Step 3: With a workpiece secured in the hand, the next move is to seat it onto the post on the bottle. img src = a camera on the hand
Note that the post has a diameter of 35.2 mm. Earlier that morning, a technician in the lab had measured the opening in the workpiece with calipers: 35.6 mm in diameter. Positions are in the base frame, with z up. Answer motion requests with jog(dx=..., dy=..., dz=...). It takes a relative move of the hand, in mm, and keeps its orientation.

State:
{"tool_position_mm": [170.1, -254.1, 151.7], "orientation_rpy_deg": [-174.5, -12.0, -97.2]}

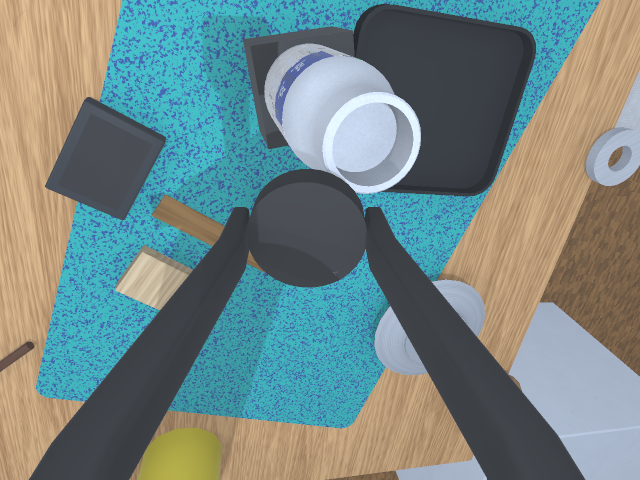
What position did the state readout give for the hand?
[170.1, -254.1, 151.7]
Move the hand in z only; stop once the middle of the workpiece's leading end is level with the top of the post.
jog(dx=0.0, dy=0.0, dz=-4.9)
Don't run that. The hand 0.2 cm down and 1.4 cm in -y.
jog(dx=0.0, dy=-14.0, dz=-2.0)
